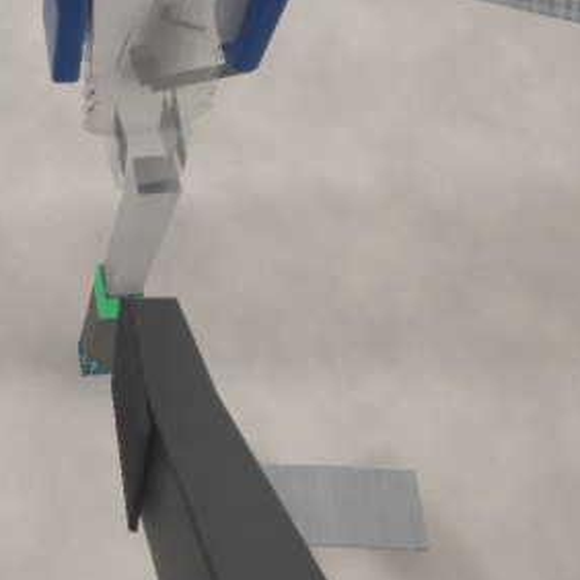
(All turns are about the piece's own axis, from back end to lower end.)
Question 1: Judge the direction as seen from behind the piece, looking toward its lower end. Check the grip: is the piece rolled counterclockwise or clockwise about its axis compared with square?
counterclockwise

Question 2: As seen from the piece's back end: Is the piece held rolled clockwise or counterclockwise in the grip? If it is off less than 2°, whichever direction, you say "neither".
counterclockwise

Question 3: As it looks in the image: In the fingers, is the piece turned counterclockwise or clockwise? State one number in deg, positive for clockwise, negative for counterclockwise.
-5.1

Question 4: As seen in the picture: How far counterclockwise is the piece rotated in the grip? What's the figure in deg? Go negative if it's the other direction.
+5.1
